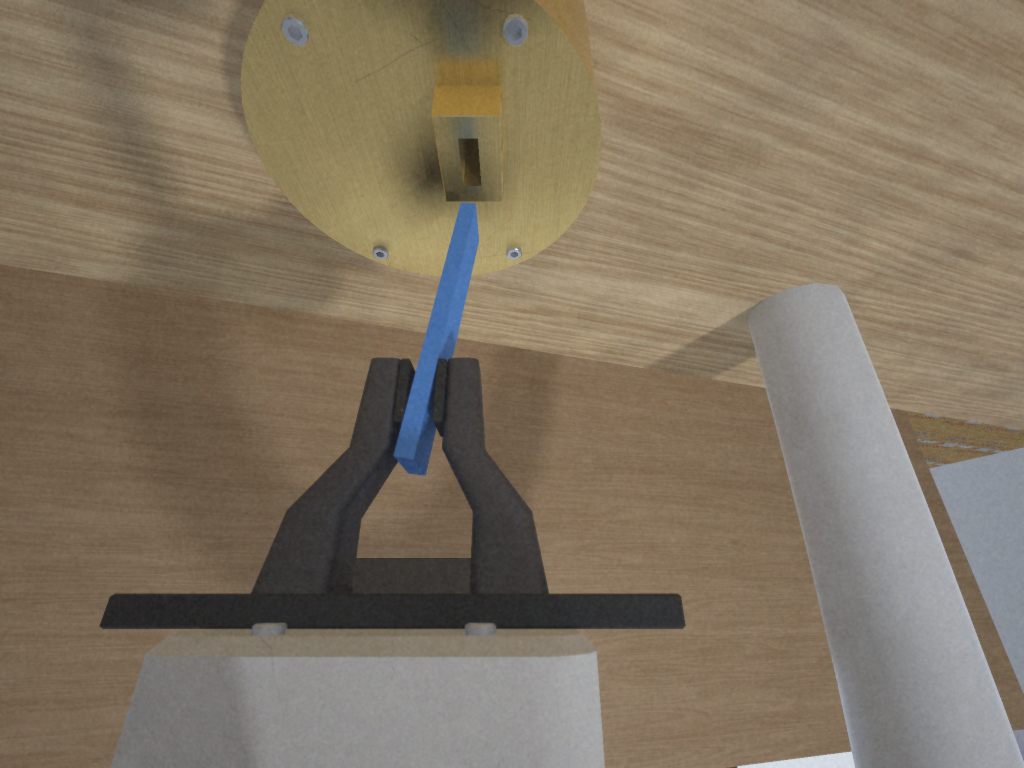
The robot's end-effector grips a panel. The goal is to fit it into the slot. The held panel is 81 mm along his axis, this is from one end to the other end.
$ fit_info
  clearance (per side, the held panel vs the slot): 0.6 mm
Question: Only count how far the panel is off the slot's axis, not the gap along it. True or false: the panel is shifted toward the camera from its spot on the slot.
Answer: False
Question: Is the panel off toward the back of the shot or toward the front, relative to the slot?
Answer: Toward the back
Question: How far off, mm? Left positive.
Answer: -1 mm
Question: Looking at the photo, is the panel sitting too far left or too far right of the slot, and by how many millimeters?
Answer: Too far right, 1 mm
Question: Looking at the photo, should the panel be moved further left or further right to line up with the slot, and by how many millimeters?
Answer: Further left, 1 mm
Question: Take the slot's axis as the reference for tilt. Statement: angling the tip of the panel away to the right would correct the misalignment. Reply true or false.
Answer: false
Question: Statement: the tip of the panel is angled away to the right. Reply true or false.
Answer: true
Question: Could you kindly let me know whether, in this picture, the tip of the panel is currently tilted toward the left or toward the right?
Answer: The tip is tilted toward the right.
